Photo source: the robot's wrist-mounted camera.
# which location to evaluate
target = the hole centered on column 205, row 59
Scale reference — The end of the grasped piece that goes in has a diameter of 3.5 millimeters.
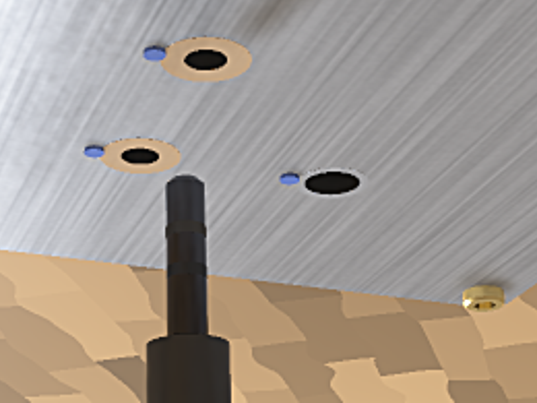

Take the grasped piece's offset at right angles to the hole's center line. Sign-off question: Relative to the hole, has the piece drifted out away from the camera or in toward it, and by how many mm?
Out away from the camera, 7.7 mm

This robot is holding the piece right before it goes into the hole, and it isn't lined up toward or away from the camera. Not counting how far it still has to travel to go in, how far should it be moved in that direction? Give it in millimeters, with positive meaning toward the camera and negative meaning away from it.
+7.7 mm

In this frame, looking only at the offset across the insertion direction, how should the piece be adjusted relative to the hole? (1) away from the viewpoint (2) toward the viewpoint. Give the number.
2

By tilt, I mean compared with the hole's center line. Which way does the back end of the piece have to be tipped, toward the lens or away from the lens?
Toward the lens

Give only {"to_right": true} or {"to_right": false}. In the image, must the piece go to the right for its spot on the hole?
{"to_right": true}

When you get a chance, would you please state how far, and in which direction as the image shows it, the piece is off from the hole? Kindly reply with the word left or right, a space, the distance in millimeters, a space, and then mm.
left 1.9 mm

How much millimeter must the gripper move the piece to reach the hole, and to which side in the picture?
1.9 mm to the right
